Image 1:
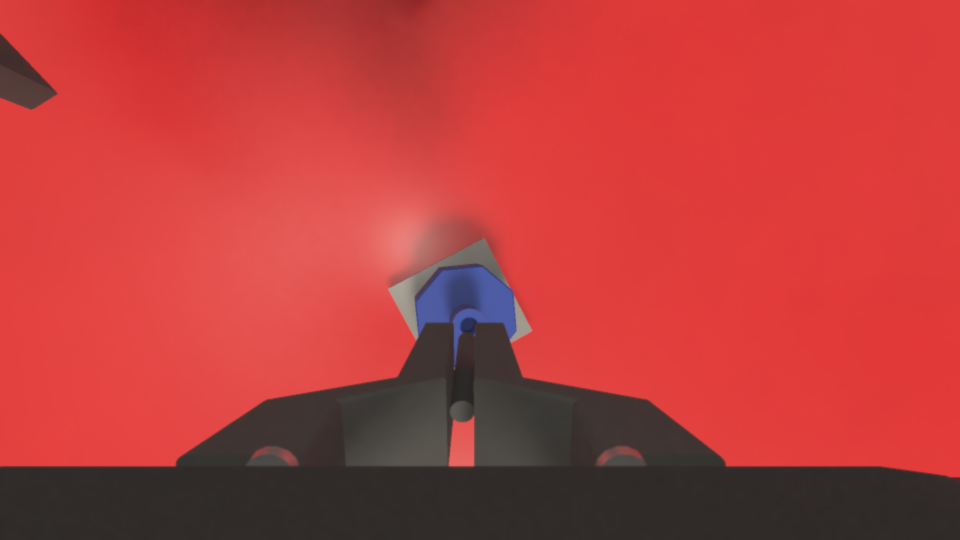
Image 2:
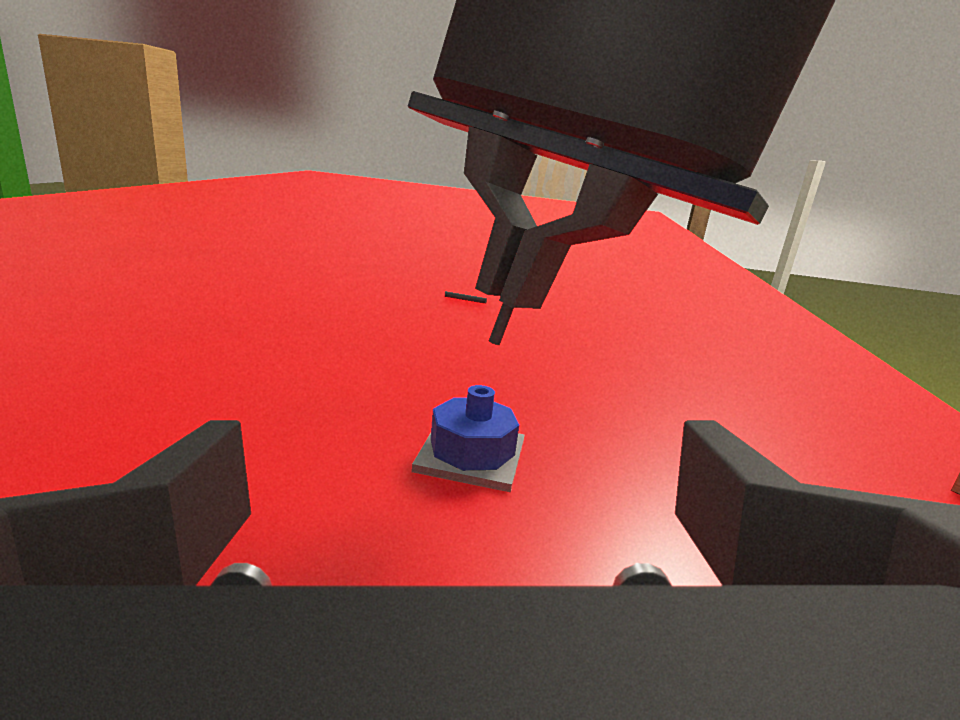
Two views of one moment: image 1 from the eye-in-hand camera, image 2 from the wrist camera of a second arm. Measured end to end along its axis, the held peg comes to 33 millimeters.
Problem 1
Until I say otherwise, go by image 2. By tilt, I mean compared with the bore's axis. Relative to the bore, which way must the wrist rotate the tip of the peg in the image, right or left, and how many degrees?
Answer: Right, 14 degrees
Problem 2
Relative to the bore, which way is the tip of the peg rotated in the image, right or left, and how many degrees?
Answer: Left, 14 degrees
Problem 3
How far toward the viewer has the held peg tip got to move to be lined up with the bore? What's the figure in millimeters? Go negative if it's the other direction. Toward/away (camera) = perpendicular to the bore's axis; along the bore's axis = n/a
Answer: -1.7
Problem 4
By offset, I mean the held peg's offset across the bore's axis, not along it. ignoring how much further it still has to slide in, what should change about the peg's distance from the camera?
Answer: make it farther
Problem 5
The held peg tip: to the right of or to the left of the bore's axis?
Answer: Right
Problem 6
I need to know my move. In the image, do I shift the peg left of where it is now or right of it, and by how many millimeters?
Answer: Left of it, 2.6 mm
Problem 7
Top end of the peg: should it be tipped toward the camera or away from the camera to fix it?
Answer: toward
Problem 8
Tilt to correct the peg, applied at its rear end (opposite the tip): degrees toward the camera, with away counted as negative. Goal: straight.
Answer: 5°
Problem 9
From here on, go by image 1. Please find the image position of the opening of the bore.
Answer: [469, 325]
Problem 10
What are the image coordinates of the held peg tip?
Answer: [467, 340]
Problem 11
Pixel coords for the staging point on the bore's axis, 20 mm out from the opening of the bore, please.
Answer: [479, 339]
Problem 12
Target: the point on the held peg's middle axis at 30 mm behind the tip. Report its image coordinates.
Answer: [462, 404]
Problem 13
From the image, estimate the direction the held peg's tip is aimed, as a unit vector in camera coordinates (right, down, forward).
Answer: [0.00, -0.25, 0.97]
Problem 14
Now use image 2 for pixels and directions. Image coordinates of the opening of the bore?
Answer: [481, 390]
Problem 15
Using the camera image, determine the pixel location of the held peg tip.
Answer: [494, 342]
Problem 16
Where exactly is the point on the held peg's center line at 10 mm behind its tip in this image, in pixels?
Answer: [503, 316]
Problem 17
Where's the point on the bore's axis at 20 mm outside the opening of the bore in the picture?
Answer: [487, 340]
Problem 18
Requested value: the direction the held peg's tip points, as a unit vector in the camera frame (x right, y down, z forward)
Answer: [-0.33, 0.90, 0.29]
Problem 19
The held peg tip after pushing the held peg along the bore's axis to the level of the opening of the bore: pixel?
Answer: [488, 393]
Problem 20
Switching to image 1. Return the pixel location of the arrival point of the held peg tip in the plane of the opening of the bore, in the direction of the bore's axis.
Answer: [458, 326]
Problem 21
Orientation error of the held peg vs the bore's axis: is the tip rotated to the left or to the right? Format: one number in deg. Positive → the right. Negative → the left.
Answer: 8
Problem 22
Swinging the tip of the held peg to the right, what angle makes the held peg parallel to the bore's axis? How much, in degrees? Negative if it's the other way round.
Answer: -8
